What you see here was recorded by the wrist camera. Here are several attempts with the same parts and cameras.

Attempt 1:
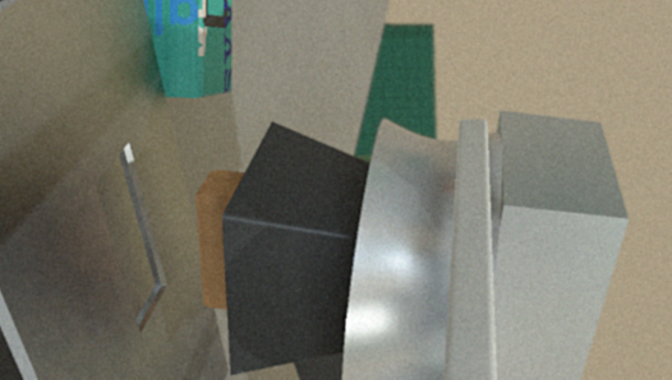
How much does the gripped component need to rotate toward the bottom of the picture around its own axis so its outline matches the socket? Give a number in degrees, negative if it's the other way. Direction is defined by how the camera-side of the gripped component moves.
0
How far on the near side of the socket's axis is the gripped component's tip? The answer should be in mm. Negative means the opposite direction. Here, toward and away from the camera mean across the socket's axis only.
-14.3
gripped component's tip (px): (206, 239)
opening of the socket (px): (134, 240)

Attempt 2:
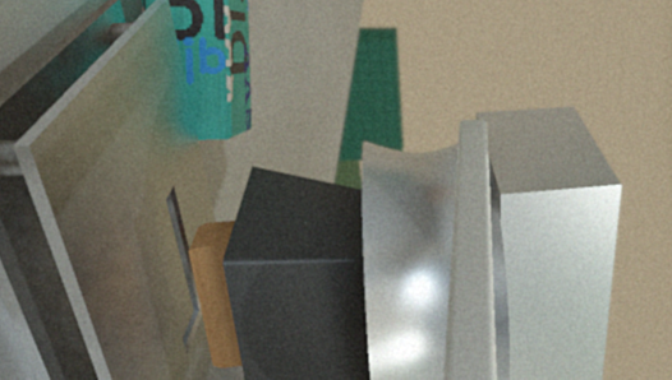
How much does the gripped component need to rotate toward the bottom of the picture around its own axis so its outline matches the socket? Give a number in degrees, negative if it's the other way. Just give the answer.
4
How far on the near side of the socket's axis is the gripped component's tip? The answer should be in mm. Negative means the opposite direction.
2.4
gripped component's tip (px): (205, 297)
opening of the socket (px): (180, 271)

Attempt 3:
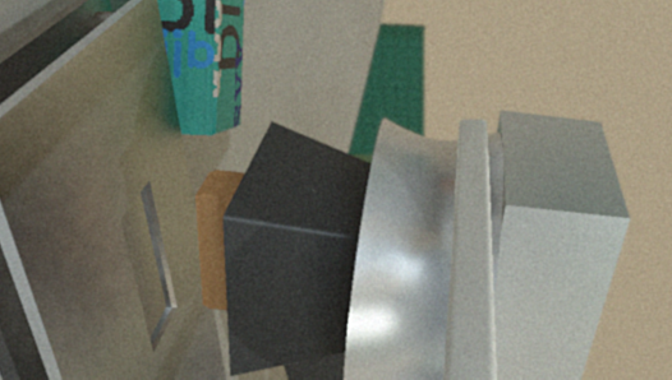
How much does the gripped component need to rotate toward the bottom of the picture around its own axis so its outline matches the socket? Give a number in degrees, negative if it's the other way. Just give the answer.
0
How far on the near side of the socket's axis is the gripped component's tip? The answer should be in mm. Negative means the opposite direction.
-0.3
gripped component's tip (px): (205, 240)
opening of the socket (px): (151, 268)

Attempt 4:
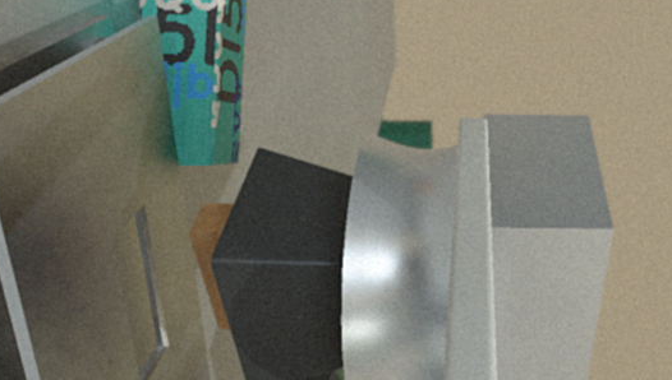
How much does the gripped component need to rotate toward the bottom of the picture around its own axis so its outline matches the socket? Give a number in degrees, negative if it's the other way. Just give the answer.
-14
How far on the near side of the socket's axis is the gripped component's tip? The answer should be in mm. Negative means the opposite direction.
-7.1
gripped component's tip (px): (210, 268)
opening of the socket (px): (143, 297)

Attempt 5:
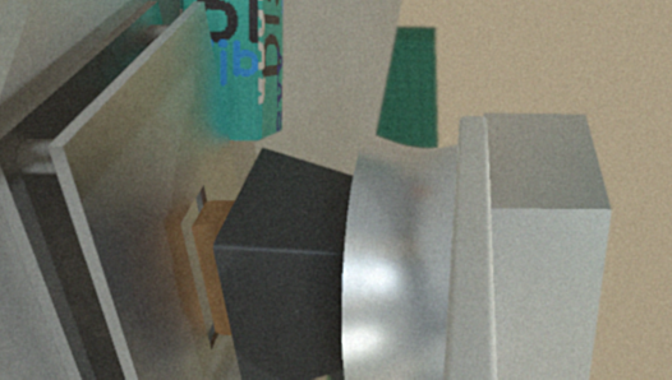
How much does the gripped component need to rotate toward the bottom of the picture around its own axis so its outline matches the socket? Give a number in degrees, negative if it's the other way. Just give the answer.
0
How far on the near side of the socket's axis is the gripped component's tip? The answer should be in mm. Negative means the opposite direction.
0.0
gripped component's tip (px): (210, 269)
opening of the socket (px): (207, 269)
